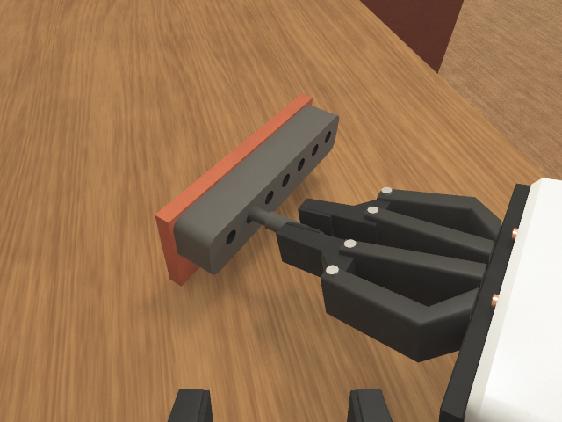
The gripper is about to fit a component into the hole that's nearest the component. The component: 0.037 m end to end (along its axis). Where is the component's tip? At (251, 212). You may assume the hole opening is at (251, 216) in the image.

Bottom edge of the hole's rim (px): (247, 223)
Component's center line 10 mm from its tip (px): (269, 220)
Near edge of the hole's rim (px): (248, 215)
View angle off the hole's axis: 67°
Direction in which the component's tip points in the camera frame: [-0.87, -0.35, 0.34]

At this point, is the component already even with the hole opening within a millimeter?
Yes
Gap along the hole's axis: 0.4 mm
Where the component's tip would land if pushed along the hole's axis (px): (251, 212)
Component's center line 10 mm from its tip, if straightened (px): (269, 221)
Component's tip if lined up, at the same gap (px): (251, 216)

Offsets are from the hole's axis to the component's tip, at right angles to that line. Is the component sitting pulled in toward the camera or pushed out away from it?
Pulled in toward the camera, 2.3 mm.

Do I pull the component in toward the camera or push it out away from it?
Push it out away from the camera, 2.3 mm.

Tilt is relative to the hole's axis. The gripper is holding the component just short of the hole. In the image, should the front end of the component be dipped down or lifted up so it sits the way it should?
up

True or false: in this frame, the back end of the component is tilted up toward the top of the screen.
True
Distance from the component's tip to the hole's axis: 2.8 mm
